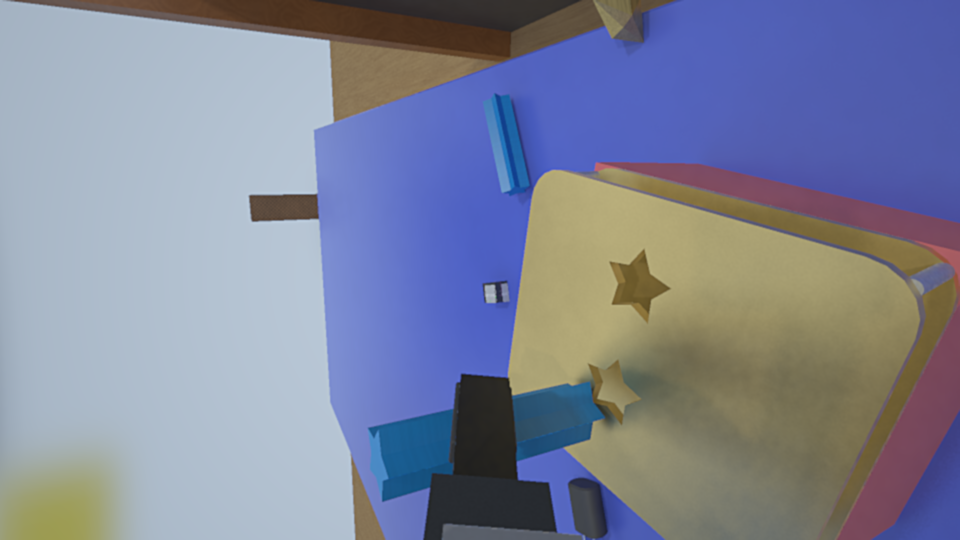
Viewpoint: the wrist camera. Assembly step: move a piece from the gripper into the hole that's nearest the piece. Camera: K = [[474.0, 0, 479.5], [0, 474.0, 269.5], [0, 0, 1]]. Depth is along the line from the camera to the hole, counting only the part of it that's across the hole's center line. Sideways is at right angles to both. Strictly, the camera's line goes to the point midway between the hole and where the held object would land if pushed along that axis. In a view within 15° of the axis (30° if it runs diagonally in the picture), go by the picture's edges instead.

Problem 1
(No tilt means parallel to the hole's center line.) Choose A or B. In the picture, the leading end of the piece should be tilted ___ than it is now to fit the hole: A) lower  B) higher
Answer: B

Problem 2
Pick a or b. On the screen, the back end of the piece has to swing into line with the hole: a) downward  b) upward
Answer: a

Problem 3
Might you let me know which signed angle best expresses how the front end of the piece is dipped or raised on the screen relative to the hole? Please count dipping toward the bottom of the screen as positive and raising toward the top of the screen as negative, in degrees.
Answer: +7.0°

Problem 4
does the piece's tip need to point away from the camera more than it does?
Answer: yes

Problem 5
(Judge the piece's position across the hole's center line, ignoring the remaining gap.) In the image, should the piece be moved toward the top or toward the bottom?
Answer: Top

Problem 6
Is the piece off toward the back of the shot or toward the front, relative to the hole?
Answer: Toward the back
